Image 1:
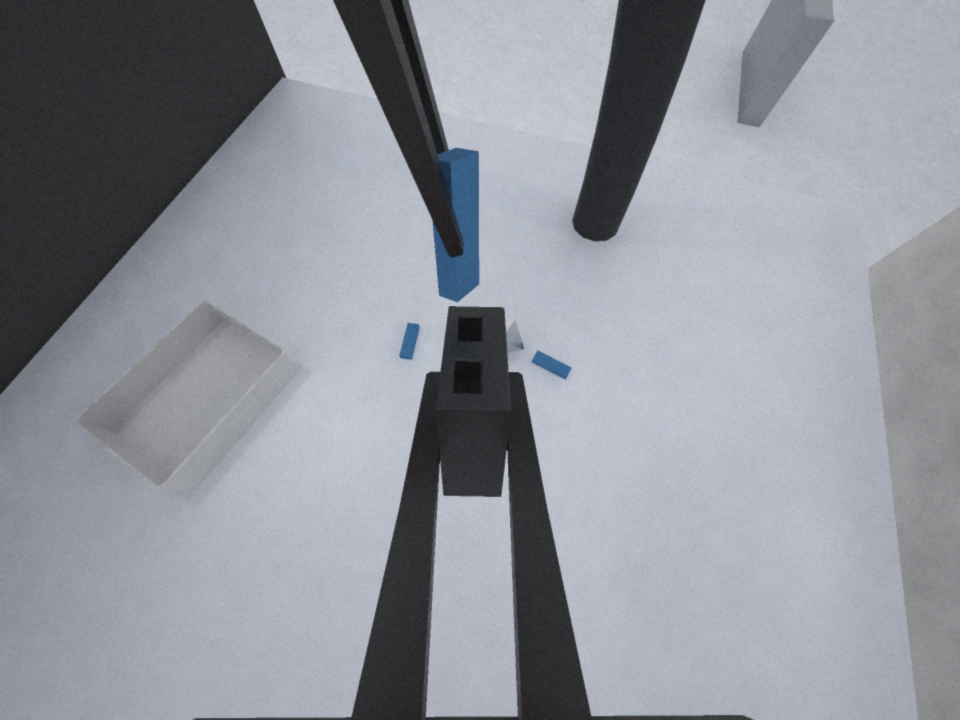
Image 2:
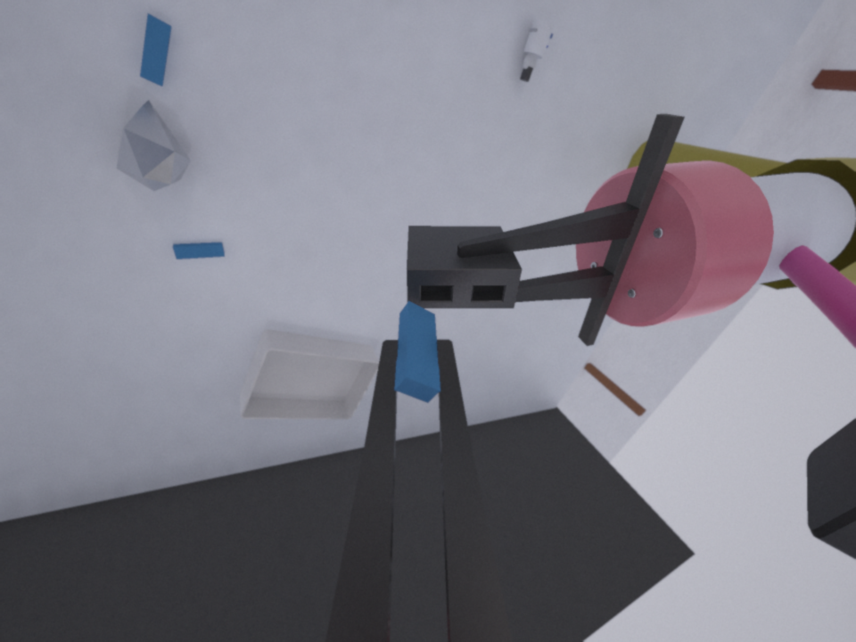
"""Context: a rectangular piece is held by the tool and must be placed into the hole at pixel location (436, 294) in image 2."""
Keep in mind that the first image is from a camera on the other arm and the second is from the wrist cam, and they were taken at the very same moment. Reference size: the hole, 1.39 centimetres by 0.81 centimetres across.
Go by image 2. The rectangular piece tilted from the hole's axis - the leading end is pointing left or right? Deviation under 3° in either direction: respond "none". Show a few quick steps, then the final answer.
Leading end at (417, 313)
30 mm back along its center line: (417, 363)
If it were straight, that would be at (417, 362)
The difference has a component of 0.1 px left
At about 2.73 px/mm, that's 0.1 / 2.73 = 0.0 mm
Its tail end leans asin(0.0 / 30) = 0° that way
Answer: none
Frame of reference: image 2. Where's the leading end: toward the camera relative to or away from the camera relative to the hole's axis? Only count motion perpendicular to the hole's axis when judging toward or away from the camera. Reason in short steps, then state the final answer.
Image 2: leading end at (417, 313), hole at (436, 294)
Image 1: leading end at (459, 290), hole at (469, 327)
Let g be the gap along the axis, d the offset away from image 2's camera, and s the offset to the right in image 2
s ≈ -8.7 mm
In image 2 it looks 7.7 mm out along the axis: 0.55 g + 0.83 d + 0.04 s = 7.7
In image 1 it looks 13.0 mm out along the axis: 0.8 g - 0.01 d - 0.61 s = 13.0
Solving: g = 9.7 mm, d = 3.3 mm
Answer: away
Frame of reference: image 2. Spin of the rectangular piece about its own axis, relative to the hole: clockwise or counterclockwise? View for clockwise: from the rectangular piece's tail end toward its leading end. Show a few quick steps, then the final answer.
Across its leading end, its midline runs from (404, 307) to (430, 319)
Matched to the hole, that would run from (401, 313) to (432, 313)
So it's rolled about 32° clockwise
Answer: clockwise
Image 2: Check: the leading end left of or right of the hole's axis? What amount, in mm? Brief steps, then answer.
Leading end at (417, 313), hole at (436, 294)
Gap along the axis ≈ 9.7 mm
Pushed straight in, it lands at (417, 301)
Its miss has a component of 19.2 px left
Scale that way ≈ 2.2 px/mm
Offset = 19.2 / 2.2 = 8.7 mm
Answer: left, 8.7 mm
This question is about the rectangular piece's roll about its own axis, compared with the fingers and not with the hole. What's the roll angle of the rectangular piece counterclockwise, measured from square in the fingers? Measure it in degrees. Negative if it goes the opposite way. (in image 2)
-32
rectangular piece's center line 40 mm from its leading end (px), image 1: (453, 165)
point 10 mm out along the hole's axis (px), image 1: (469, 303)
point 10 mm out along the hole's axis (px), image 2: (437, 307)
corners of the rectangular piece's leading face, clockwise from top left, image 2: (408, 300), (435, 314), (425, 325), (399, 313)
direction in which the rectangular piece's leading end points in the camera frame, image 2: [-0.03, -0.63, 0.78]
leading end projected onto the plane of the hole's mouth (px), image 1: (460, 313)
